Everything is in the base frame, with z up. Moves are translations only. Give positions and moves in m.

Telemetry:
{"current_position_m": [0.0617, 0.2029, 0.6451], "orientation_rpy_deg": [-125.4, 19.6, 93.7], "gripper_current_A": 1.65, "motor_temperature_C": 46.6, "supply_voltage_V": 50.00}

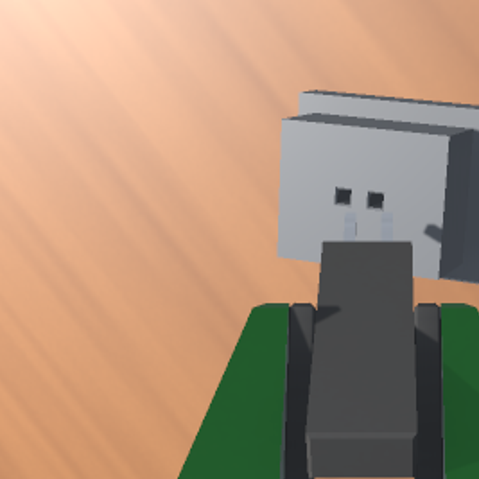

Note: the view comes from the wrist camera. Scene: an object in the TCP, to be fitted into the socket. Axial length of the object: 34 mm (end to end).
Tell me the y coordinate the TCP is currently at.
0.2029

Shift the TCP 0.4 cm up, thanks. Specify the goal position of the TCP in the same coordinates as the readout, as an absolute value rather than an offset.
[0.0617, 0.2029, 0.6491]

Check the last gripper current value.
1.65 A
